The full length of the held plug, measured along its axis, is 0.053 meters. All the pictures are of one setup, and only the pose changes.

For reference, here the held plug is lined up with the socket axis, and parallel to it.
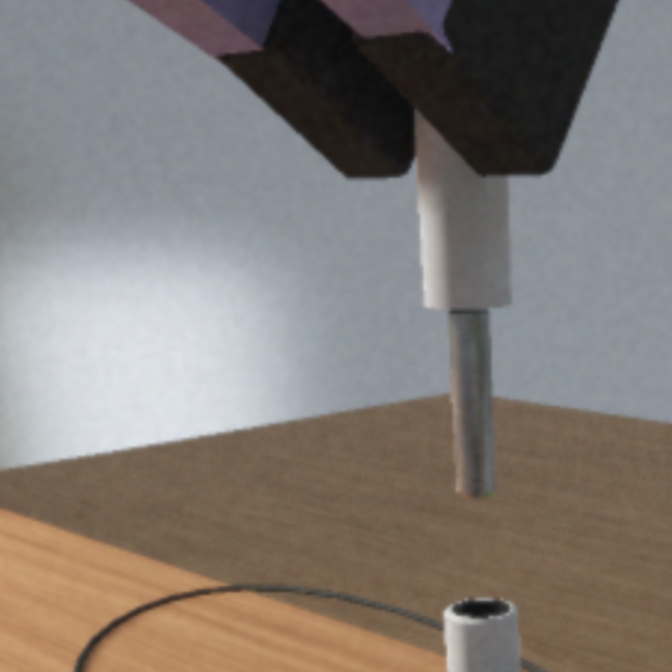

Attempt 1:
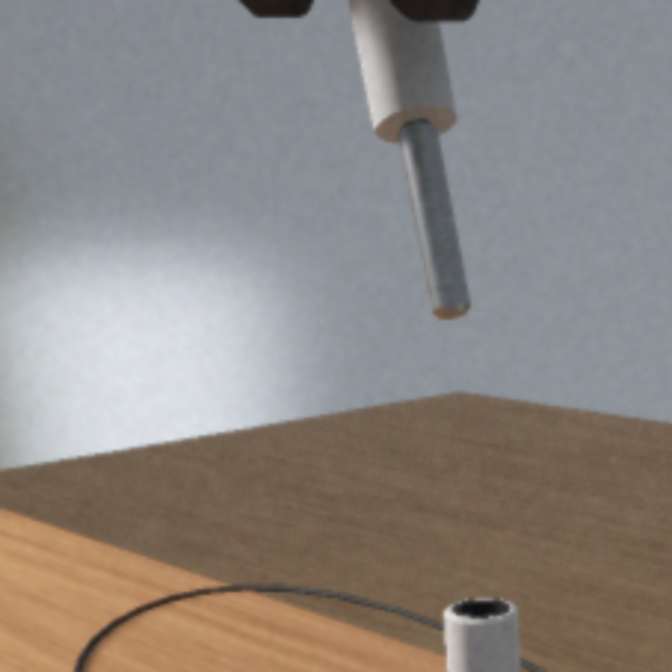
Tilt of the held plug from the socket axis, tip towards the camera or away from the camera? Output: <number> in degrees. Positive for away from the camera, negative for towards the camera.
-19
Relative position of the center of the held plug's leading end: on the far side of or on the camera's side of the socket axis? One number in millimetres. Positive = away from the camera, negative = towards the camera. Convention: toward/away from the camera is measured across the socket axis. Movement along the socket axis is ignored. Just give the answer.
6
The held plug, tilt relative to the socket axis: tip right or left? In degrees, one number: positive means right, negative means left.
9
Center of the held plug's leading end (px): (452, 315)
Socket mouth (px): (481, 608)

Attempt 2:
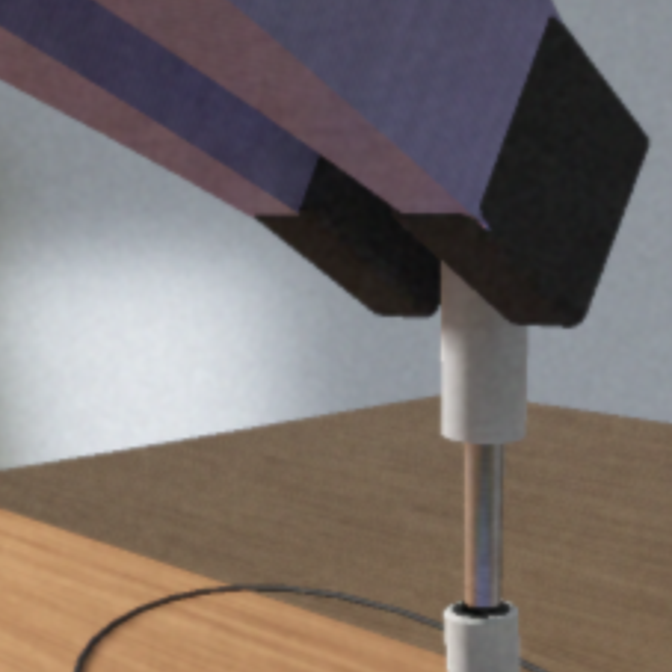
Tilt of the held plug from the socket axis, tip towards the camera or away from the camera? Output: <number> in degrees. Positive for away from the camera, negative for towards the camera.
3
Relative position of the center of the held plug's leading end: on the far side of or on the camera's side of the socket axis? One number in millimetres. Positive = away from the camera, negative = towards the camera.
0
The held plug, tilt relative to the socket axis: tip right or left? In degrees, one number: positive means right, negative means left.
-3
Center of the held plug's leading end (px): (483, 605)
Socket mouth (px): (481, 608)

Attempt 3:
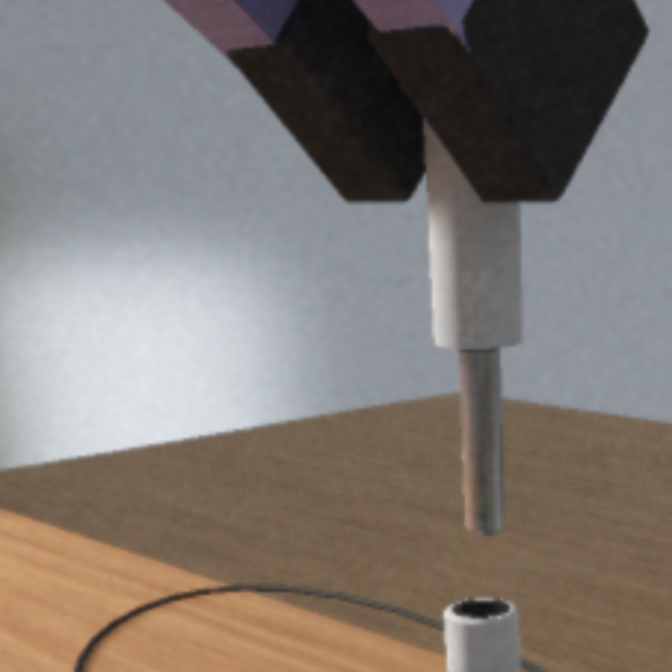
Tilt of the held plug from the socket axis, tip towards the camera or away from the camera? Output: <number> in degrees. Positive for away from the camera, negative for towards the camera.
1
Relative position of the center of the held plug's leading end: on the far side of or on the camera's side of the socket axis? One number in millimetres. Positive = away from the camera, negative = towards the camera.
-3
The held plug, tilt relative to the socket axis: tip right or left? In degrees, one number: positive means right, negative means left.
0
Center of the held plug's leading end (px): (485, 532)
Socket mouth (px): (481, 608)

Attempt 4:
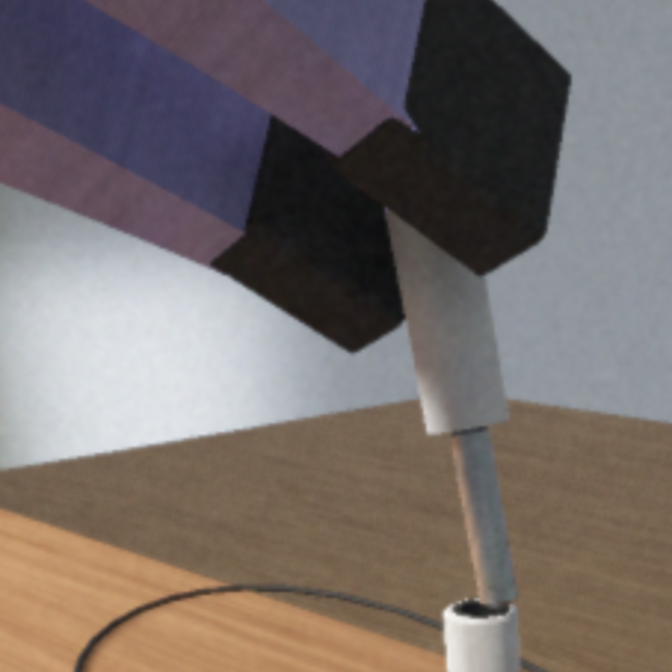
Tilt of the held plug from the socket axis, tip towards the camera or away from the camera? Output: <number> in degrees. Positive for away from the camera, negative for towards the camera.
-7
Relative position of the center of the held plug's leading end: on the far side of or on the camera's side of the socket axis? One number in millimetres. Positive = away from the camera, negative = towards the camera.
-2
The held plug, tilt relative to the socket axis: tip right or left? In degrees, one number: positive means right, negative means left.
8
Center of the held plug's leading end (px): (500, 604)
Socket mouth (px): (481, 608)

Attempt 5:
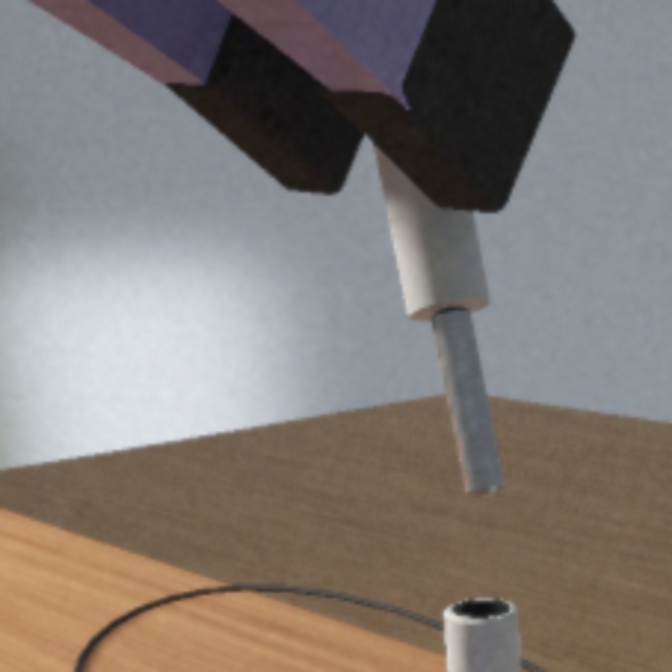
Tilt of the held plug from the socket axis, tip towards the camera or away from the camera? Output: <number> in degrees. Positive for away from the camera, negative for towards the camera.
-17
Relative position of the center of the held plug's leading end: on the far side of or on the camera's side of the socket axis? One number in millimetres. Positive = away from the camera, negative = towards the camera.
-1
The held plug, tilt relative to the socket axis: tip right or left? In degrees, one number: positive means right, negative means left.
9
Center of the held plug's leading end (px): (486, 495)
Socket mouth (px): (481, 608)

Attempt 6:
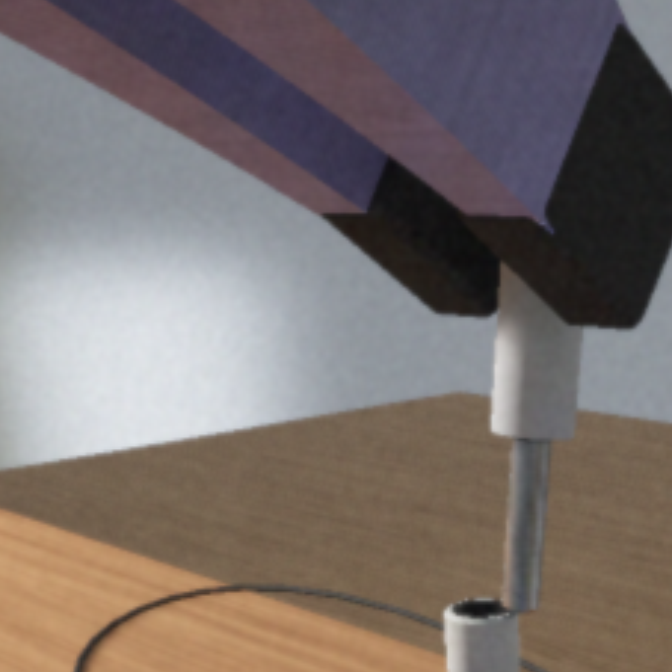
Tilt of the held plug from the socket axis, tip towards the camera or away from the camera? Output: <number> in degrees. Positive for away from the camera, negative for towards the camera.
-3
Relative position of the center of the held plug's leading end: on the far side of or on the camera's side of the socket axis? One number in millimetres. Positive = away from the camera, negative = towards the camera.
-2
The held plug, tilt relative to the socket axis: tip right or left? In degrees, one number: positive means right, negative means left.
-6
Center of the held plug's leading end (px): (520, 610)
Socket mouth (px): (481, 608)

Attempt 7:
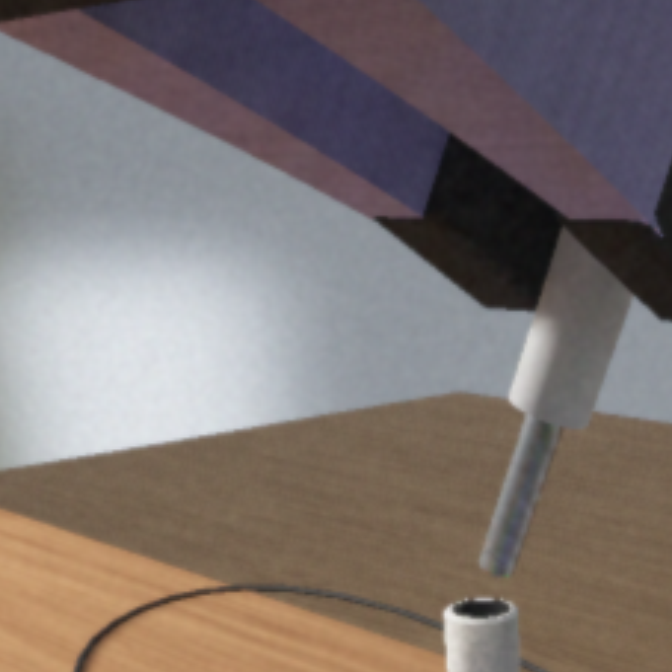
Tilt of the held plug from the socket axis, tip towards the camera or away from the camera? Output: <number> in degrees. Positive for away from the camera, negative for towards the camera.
8
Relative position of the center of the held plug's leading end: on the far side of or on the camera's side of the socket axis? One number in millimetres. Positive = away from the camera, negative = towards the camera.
2
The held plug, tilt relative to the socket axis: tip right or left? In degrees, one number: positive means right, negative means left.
-19
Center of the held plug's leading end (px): (495, 571)
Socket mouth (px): (481, 608)
